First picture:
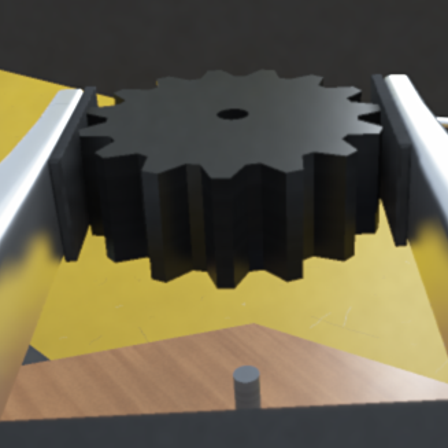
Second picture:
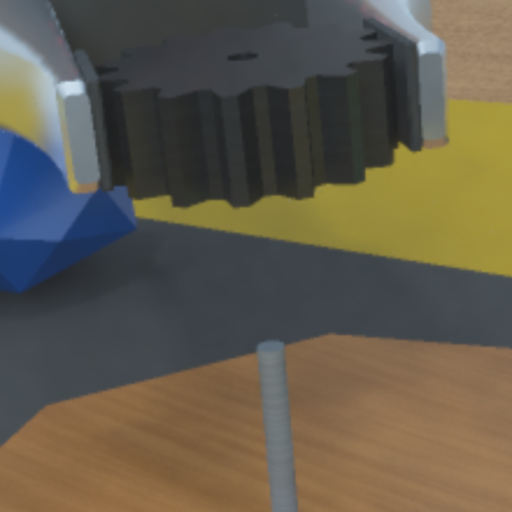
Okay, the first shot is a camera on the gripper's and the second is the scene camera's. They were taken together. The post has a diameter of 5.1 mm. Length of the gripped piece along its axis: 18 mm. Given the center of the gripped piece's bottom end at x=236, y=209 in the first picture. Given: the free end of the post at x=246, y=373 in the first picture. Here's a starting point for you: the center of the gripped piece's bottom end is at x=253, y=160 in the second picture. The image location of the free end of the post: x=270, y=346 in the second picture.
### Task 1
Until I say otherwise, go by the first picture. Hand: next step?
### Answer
It's lined up and straight, so guide it straight on.
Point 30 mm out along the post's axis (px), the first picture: x=237, y=233
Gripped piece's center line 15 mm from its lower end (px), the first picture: x=233, y=128
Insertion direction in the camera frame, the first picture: [0.03, 0.93, 0.37]
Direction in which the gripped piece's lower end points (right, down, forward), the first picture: [0.02, 0.92, 0.38]
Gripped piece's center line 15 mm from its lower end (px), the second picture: x=244, y=72
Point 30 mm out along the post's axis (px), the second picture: x=256, y=186
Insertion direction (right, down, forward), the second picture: [0.06, 0.88, 0.46]
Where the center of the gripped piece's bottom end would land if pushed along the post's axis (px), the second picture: x=270, y=346
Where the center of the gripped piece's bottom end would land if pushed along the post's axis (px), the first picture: x=246, y=373
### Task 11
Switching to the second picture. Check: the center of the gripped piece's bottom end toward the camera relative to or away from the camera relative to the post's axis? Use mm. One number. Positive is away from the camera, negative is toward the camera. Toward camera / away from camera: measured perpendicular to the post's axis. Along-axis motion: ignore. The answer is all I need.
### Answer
-0.1
